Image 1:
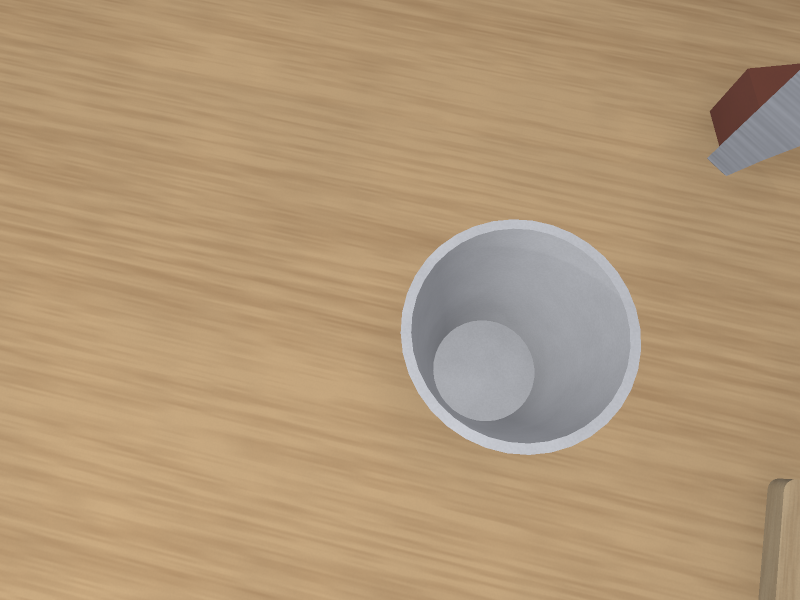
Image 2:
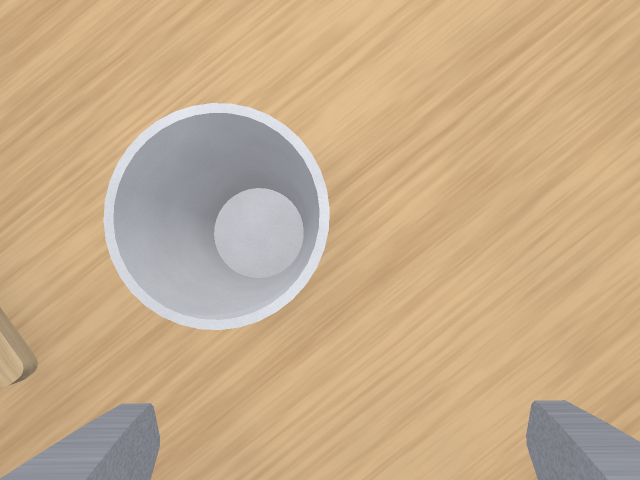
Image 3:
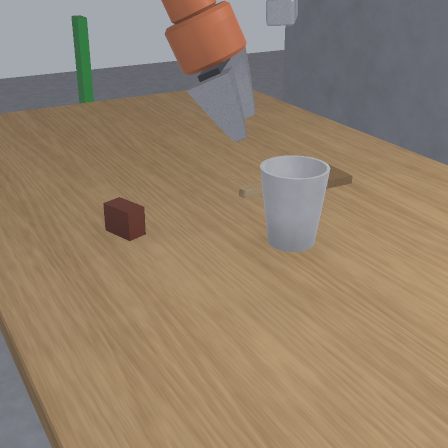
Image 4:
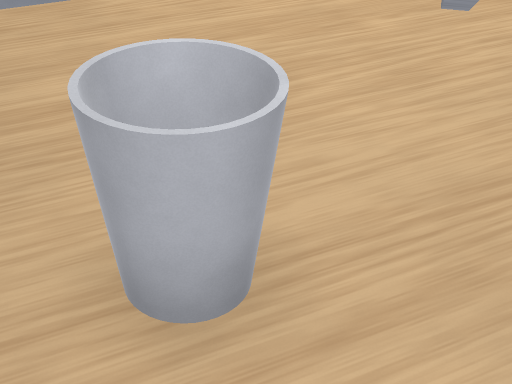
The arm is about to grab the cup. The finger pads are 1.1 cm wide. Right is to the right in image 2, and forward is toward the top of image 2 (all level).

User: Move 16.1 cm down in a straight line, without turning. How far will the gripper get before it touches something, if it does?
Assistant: About 15.0 cm
